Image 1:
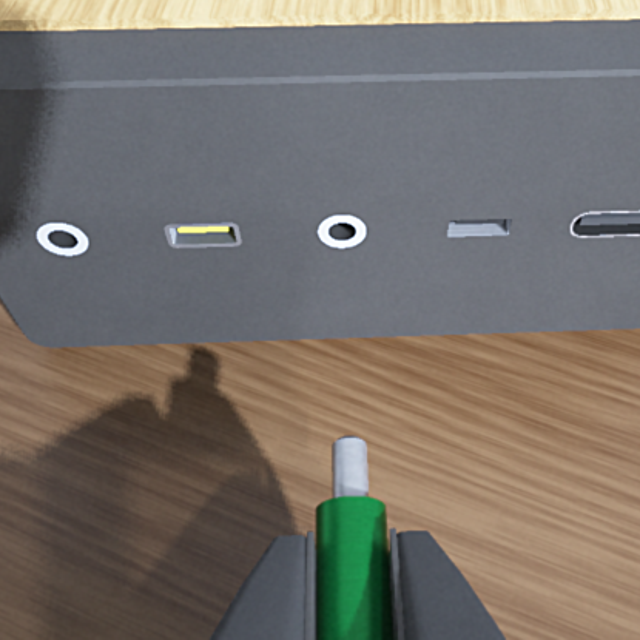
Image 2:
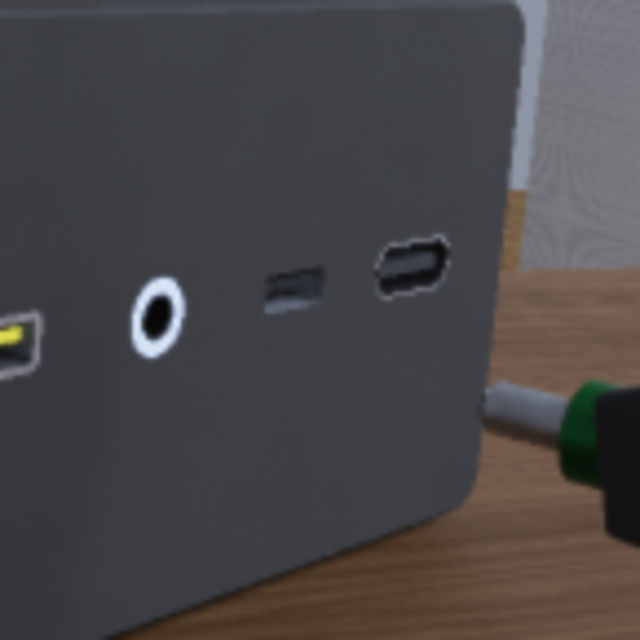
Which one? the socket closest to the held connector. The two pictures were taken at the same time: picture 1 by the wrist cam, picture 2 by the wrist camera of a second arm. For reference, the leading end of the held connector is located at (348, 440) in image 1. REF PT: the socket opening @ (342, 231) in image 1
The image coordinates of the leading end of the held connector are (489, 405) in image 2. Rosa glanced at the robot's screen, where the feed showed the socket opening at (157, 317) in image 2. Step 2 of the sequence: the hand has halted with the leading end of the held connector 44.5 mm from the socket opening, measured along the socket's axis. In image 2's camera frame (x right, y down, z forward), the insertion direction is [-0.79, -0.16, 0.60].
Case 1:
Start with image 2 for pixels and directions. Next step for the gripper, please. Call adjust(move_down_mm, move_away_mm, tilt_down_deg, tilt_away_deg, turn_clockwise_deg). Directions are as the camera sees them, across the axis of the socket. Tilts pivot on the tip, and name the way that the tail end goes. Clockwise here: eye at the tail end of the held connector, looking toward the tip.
adjust(0.0, -0.1, 0, 0, 0)
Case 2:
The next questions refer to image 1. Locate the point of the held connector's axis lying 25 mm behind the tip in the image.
(353, 610)
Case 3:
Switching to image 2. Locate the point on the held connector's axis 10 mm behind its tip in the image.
(574, 428)
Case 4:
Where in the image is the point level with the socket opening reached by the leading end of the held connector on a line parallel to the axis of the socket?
(158, 317)
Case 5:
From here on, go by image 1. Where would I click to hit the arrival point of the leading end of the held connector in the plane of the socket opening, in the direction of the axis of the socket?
(342, 231)
